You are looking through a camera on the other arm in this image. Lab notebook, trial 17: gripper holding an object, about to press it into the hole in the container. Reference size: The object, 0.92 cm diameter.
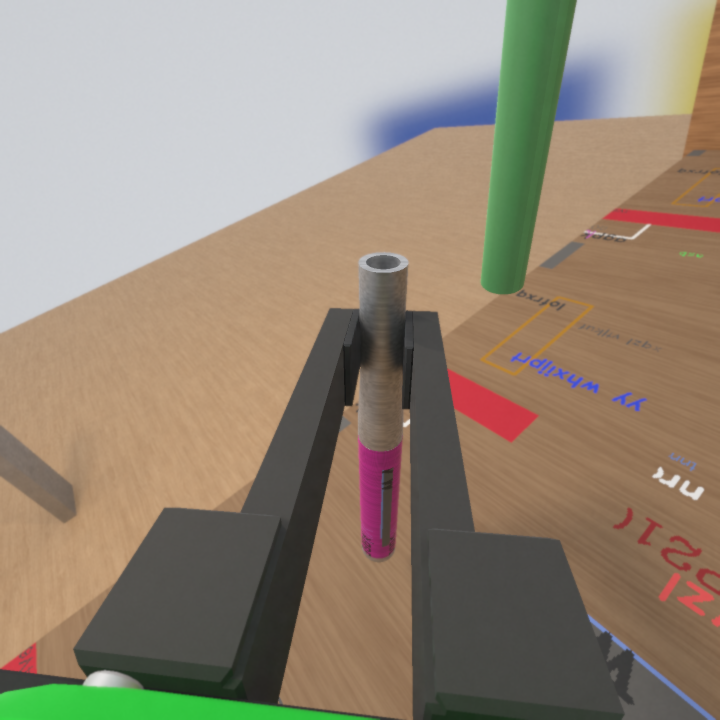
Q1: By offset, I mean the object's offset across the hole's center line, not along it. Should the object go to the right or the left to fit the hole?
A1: It should go to the left.
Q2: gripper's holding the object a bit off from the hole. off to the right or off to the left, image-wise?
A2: to the right
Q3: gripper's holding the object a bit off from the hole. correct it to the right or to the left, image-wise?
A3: to the left
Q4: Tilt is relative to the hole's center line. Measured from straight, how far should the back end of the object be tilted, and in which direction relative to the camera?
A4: 10°, away from the camera
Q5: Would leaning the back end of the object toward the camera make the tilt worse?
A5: Yes
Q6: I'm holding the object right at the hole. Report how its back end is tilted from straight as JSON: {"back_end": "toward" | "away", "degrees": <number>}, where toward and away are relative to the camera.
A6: {"back_end": "toward", "degrees": 10}
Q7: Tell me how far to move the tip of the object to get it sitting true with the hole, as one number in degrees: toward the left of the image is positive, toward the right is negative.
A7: 5°
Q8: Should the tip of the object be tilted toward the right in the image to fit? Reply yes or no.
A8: no
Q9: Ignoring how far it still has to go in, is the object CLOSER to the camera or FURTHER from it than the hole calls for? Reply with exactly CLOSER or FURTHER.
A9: CLOSER
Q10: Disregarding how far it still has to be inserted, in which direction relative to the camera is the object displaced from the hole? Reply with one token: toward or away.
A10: toward
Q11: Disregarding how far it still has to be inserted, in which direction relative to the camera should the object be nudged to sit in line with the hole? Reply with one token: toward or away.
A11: away
